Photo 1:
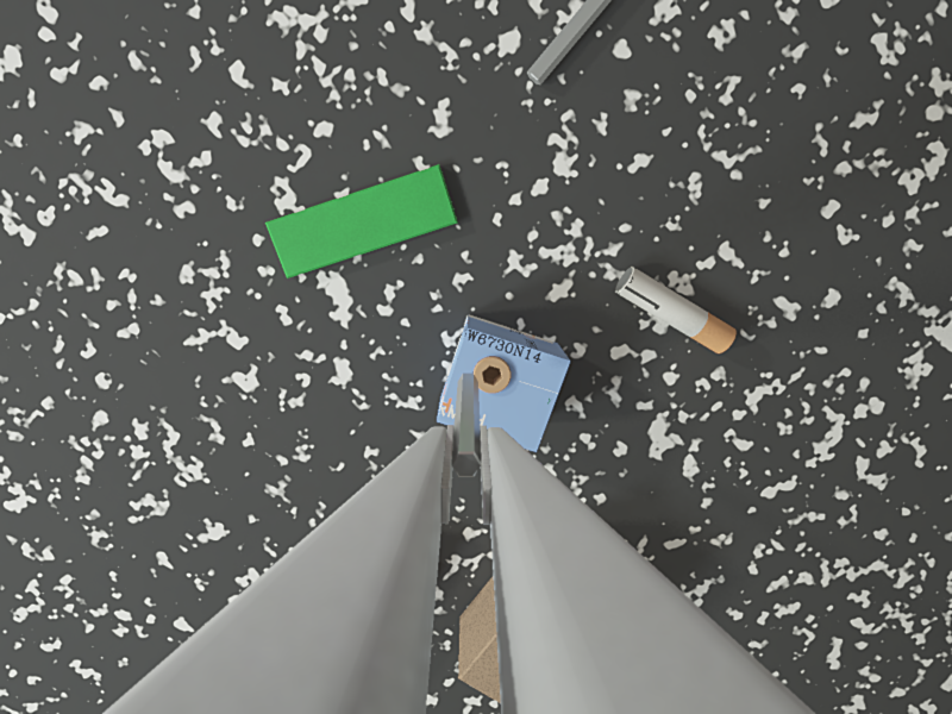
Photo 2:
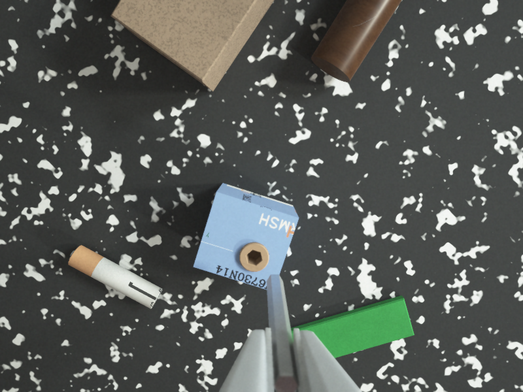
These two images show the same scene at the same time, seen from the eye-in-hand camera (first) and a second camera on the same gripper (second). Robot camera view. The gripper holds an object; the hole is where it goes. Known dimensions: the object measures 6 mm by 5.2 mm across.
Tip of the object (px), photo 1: [468, 381]
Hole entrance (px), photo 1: [492, 375]
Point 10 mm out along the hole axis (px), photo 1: [493, 384]
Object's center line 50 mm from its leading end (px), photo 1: [466, 447]
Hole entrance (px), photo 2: [254, 257]
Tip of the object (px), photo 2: [274, 280]
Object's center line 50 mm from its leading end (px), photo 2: [283, 361]
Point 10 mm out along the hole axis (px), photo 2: [253, 266]
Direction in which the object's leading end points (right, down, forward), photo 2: [0.01, -0.15, 0.99]
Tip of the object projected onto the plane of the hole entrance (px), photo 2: [272, 264]
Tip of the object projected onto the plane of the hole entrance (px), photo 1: [468, 366]

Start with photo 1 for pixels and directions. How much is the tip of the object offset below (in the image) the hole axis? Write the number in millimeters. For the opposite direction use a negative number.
-3

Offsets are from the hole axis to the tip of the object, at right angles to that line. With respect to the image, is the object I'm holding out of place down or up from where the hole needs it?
up

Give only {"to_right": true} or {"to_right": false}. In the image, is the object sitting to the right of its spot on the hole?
{"to_right": false}

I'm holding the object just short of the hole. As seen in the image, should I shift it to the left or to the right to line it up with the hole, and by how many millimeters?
To the right, 8 mm

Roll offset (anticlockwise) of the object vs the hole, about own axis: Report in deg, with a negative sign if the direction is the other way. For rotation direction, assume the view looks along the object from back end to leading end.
17
